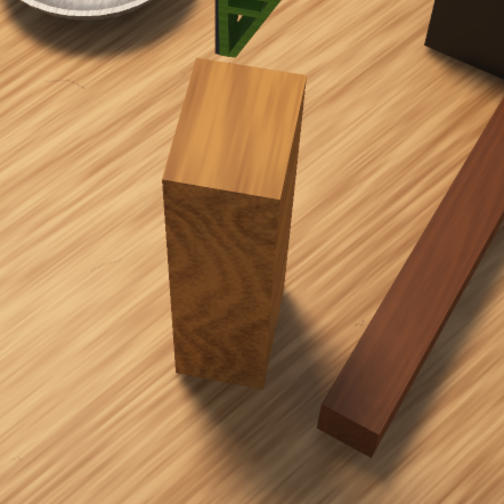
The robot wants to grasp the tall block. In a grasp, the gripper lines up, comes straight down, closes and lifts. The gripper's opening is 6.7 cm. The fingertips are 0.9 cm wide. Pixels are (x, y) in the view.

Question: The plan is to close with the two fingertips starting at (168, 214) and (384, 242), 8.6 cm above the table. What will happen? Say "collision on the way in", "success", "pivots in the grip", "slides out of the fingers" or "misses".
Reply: success
